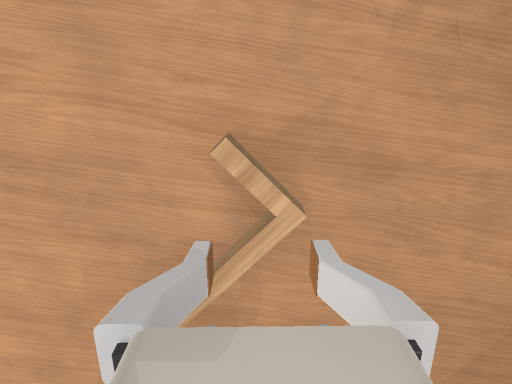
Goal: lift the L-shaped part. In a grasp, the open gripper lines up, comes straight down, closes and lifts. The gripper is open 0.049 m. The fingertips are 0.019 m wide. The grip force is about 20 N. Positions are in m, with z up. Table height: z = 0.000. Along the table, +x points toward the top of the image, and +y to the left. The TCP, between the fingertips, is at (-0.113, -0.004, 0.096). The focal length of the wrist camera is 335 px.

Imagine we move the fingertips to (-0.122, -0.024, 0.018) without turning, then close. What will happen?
It's held firmly, and lifts cleanly.

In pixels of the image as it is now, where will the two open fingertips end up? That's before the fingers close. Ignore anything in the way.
(252, 216) and (319, 215)
